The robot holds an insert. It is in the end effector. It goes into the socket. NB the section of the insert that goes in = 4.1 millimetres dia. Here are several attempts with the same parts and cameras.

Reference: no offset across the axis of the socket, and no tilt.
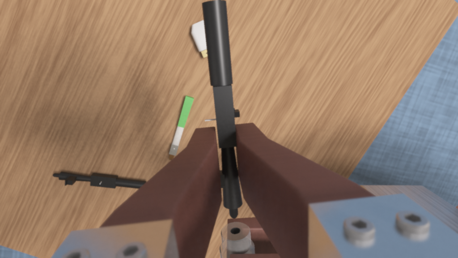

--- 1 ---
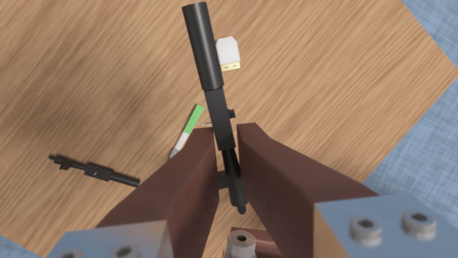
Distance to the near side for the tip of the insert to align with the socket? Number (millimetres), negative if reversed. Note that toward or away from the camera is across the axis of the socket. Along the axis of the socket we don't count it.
-0.7
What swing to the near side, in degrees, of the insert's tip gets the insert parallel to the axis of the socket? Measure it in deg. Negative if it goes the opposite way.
+11
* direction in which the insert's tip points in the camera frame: [0.21, 0.91, 0.36]

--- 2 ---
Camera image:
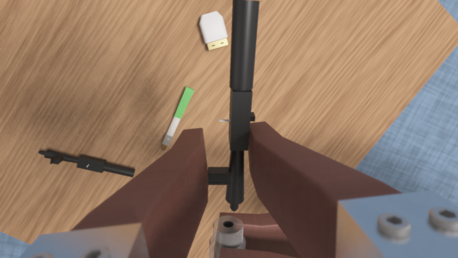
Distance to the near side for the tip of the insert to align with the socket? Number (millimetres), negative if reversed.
+8.3
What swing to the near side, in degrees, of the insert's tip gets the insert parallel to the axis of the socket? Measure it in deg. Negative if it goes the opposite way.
+10
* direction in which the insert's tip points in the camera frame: [-0.04, 0.89, 0.45]

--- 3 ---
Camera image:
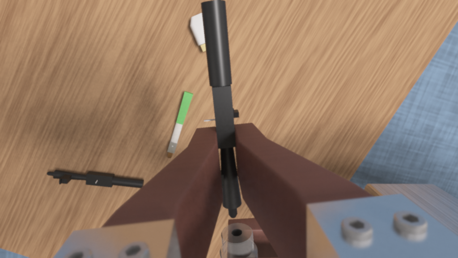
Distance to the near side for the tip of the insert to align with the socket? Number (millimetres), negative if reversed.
+8.1
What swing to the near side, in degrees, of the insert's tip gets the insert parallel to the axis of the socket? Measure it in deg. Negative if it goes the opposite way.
+1
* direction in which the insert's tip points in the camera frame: [0.08, 0.95, 0.30]

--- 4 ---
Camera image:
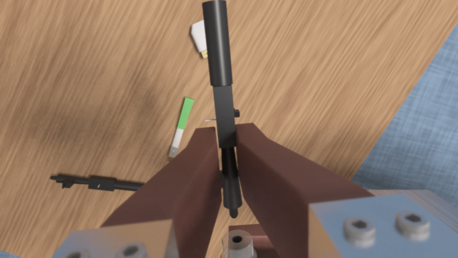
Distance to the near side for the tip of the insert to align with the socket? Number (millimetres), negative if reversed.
+5.3
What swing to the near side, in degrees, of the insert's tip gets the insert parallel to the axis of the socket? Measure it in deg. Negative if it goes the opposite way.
0
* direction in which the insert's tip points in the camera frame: [0.09, 0.95, 0.29]

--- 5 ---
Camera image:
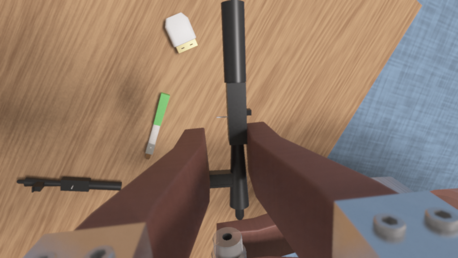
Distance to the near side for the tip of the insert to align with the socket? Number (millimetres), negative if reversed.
-1.7
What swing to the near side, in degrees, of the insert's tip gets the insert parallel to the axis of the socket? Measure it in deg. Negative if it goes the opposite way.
-7
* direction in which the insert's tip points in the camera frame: [0.04, 0.97, 0.22]

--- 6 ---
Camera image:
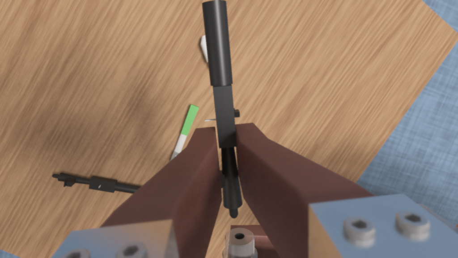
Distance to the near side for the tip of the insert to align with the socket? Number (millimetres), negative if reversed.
-0.2
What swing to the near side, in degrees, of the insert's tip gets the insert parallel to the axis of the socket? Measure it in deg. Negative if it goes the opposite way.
+3
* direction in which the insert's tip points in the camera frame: [0.09, 0.95, 0.29]

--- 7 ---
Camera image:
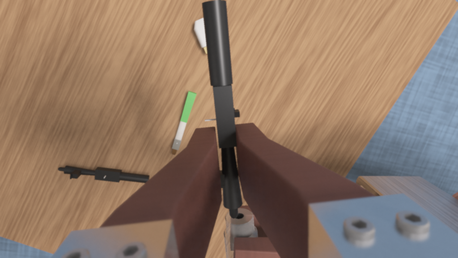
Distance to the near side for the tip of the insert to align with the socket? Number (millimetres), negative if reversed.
-6.2
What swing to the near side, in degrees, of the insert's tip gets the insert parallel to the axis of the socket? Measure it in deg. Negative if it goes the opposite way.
0
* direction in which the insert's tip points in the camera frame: [0.09, 0.95, 0.29]
